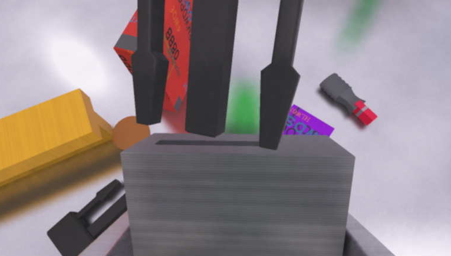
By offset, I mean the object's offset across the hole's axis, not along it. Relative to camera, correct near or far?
Far

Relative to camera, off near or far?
Near

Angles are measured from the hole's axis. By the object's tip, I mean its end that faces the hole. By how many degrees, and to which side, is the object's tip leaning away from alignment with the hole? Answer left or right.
6 degrees, left

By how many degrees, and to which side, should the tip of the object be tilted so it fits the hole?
6° to the right

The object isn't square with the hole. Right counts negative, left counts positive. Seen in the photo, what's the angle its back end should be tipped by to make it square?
6°

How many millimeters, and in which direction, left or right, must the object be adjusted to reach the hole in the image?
2 mm, right

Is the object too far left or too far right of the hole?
left

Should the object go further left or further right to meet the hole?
right
